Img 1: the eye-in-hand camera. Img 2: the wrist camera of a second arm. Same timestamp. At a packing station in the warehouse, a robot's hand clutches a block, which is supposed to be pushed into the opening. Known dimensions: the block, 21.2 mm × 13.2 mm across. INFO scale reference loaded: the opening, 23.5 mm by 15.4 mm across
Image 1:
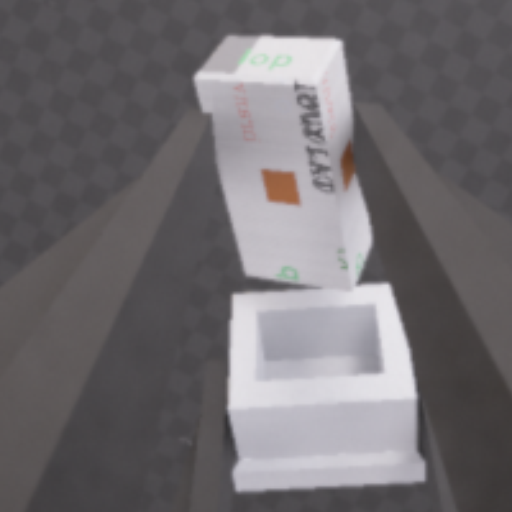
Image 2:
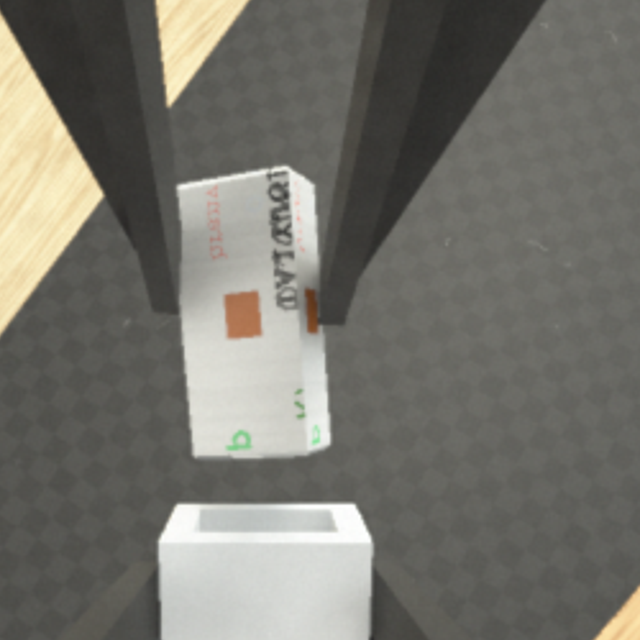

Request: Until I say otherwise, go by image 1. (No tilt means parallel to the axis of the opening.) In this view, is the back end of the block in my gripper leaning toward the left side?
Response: Yes
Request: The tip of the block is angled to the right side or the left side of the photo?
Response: It is angled to the right side.
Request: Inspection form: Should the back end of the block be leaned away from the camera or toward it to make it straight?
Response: The back end should be leaned 4.4° toward the camera.
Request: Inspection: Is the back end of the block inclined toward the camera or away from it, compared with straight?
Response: The back end is inclined 4.4° away from the camera.
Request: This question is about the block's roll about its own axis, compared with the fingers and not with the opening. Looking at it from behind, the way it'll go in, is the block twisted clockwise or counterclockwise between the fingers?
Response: clockwise
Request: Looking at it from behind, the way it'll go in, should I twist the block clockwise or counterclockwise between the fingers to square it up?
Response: counterclockwise
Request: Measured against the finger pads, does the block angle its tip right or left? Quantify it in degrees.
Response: 8.2° right
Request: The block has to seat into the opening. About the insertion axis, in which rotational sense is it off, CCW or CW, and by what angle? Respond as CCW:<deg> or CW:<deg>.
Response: CW:20.8
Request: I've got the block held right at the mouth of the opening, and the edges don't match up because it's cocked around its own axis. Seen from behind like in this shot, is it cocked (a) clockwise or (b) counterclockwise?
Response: a
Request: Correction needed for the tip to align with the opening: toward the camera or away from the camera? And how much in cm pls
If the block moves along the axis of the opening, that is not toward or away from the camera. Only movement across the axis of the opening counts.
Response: 1.1 cm toward
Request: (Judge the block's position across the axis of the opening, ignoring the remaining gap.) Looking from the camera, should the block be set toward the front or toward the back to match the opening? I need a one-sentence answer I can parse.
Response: It should be set toward the front.
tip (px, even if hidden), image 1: (309, 260)
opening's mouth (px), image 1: (317, 341)
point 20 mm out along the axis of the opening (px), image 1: (310, 269)
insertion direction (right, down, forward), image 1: [0.10, 0.82, 0.56]
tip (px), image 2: (263, 454)
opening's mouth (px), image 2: (265, 520)
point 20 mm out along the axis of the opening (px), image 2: (265, 401)
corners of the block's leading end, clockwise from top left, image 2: (200, 460), (226, 452), (325, 448), (305, 455)
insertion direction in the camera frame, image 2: [0.00, 0.97, 0.24]
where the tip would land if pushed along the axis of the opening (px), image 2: (263, 505)
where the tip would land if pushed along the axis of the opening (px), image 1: (313, 293)
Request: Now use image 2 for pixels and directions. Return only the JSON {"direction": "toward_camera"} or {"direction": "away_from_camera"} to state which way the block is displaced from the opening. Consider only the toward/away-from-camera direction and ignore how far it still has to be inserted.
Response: {"direction": "away_from_camera"}
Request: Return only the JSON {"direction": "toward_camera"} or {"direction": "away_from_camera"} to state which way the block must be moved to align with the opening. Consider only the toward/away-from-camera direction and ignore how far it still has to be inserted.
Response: {"direction": "toward_camera"}
